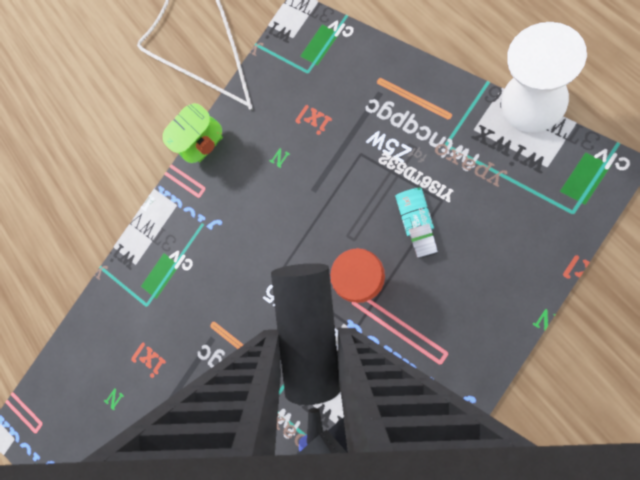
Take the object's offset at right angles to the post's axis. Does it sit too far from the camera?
No.
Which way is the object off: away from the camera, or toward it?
toward
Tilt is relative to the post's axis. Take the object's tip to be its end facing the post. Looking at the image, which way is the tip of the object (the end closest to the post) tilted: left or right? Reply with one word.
right
